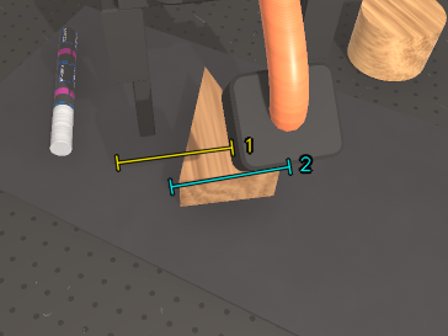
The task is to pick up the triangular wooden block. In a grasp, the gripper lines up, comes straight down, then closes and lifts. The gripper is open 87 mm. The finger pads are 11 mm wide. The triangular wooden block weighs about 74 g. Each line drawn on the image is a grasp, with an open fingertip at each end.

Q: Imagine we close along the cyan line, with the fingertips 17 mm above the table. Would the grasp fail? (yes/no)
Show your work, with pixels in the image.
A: Open fingertips: [171, 186] and [289, 166]
Way in: clear.
The fingers overlap it by 15 mm from their tips.
Width at the pads: 66 mm
Once gripped, the pads press on it about 15° from head-on.
Weight: about 74 g
Center of mass: [219, 148], 29 mm horizontally from the middle of where it's gripped
The pads can hold that.
Answer: no
